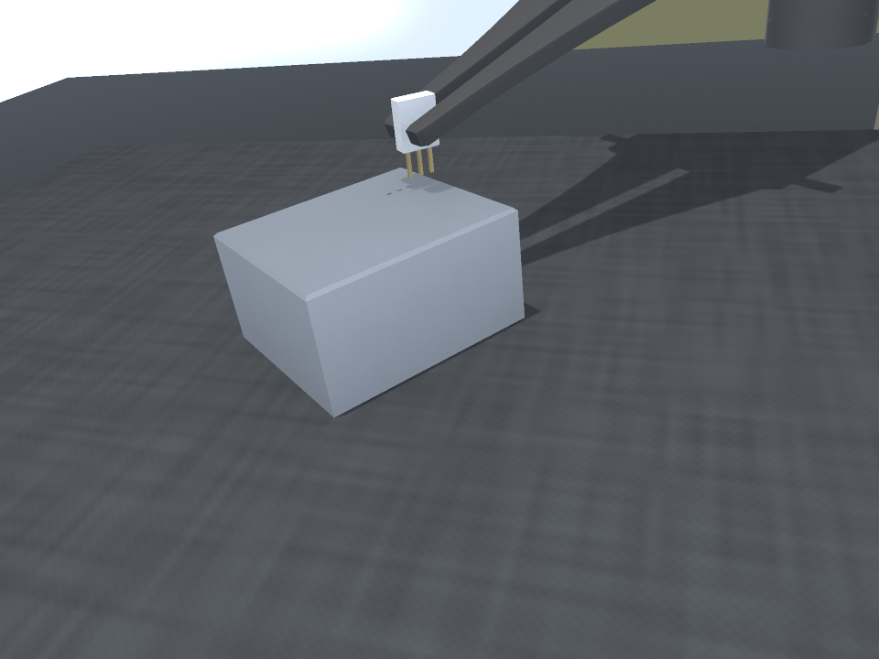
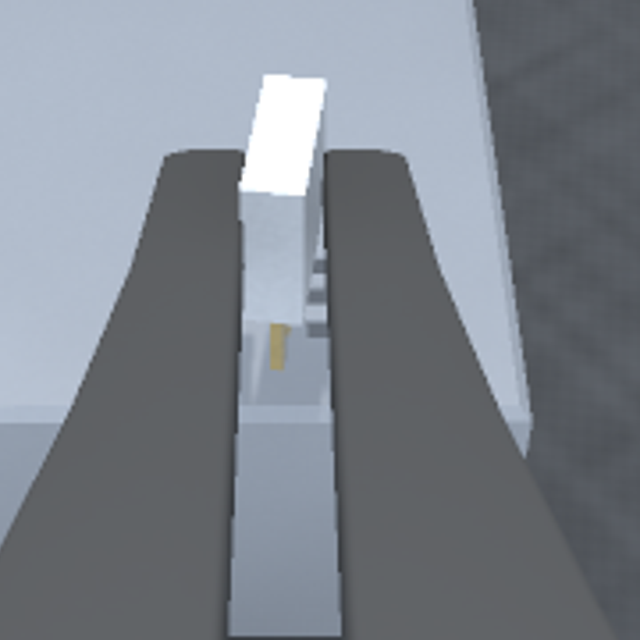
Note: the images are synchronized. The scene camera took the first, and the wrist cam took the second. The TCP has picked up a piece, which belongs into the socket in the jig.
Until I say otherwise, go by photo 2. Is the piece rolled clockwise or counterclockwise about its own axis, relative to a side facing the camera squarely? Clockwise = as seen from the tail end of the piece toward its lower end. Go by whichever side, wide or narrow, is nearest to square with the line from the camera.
Clockwise
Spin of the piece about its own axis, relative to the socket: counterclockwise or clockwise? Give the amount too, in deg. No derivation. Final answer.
Clockwise, 9°
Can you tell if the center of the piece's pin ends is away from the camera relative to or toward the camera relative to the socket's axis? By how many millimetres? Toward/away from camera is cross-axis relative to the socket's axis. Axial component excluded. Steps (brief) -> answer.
Photo 2: lower end at (284, 330), socket at (317, 295)
Photo 1: lower end at (421, 174), socket at (399, 189)
Let g be the gap along the axis, d the offset away from photo 2's camera, and s the offset to the right in photo 2
s ≈ -2.7 mm
In photo 2 it looks -2.8 mm out along the axis: 0.65 g + 0.76 d + 0.01 s = -2.8
In photo 1 it looks 3.4 mm out along the axis: 0.94 g - 0.17 d + 0.3 s = 3.4
Solving: g = 3.3 mm, d = -6.5 mm
So: Toward, 6.5 mm
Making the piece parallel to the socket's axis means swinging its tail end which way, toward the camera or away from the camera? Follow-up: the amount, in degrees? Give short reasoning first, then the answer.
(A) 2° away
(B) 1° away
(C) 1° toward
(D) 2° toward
If it were straight, the piece would be seen about 40° from end-on
It's seen about 38° from end-on
Its tail end leans 40 - 38 = 2° toward the camera, so its lower end points away from the camera
So: A
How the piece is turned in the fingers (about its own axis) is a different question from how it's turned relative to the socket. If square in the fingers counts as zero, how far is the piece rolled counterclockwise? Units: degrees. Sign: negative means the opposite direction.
-8
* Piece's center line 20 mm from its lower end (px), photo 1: (413, 105)
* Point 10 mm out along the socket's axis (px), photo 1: (394, 156)
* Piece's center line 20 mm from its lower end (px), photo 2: (284, 156)
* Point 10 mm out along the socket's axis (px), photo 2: (319, 213)
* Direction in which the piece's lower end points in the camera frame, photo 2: [0.00, 0.70, 0.71]
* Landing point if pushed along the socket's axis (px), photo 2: (284, 355)
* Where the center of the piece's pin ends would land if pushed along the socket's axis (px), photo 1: (422, 185)
